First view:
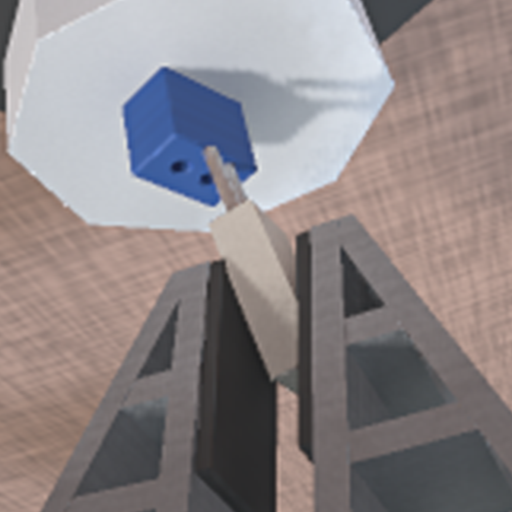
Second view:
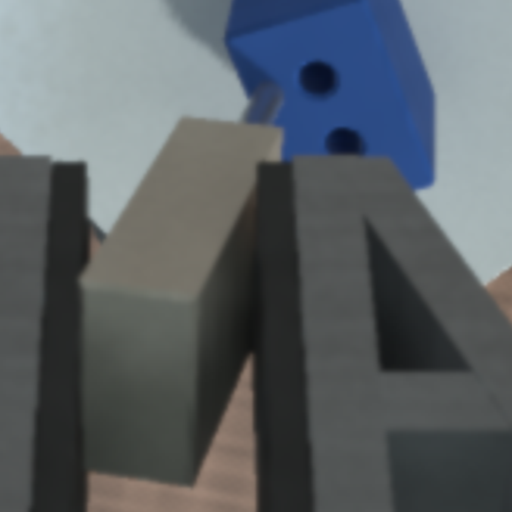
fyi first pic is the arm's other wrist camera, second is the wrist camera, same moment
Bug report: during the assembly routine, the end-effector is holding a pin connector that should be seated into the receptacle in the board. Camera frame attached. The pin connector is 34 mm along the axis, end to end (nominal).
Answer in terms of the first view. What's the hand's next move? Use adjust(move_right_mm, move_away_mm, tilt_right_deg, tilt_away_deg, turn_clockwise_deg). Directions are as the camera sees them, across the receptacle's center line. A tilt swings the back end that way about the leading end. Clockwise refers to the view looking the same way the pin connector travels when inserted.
adjust(-3.2, 2.6, -9, -2, -21)
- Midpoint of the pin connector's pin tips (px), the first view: (218, 159)
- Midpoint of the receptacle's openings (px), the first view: (195, 174)
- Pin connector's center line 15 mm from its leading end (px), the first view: (257, 250)
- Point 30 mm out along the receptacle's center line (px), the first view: (237, 372)
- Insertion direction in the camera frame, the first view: [-0.21, -0.76, 0.61]
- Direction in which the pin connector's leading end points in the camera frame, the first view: [-0.36, -0.74, 0.57]
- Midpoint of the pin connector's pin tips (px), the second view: (267, 131)
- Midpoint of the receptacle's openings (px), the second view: (329, 113)
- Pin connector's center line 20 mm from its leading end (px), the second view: (197, 267)
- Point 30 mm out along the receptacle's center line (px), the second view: (303, 380)
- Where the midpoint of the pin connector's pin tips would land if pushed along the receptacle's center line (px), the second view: (268, 127)
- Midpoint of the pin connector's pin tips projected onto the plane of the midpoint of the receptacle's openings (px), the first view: (217, 156)

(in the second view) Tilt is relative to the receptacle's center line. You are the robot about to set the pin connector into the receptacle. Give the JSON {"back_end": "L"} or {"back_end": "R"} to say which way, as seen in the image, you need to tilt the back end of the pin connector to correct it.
{"back_end": "R"}

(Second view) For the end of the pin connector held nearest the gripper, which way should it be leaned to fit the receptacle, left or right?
right
